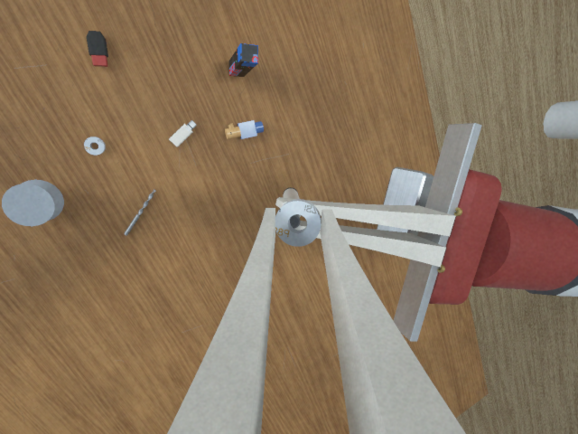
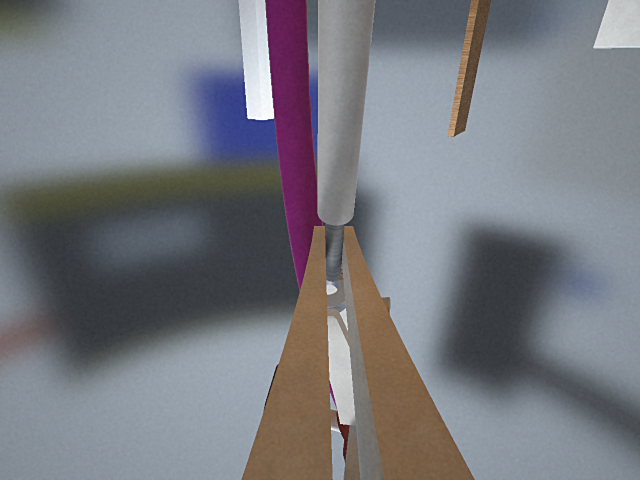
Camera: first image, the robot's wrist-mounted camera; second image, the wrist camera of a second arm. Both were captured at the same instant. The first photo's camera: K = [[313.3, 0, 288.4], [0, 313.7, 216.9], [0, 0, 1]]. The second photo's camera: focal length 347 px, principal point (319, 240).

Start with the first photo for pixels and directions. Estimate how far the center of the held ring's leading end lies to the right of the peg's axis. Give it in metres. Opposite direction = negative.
+0.0025
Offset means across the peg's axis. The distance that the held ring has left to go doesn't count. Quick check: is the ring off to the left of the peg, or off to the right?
It's off to the right.
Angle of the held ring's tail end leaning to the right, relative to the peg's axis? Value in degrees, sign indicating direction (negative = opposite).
-7
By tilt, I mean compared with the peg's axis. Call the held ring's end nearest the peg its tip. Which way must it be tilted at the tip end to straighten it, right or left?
left
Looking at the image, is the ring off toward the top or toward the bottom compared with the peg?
It's off toward the top of the image.
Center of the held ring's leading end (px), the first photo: (298, 220)
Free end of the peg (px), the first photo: (293, 221)
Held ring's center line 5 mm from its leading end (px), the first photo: (297, 223)
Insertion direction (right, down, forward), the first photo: [0.00, -0.18, 0.98]
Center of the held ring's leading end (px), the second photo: (328, 285)
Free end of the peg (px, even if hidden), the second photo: (332, 276)
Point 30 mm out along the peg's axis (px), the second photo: (330, 316)
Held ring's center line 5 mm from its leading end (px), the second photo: (328, 291)
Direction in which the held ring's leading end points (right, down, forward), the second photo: [-0.02, -0.59, -0.80]
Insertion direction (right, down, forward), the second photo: [0.01, -0.69, -0.73]
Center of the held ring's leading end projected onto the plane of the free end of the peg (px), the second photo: (328, 280)
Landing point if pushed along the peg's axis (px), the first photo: (298, 219)
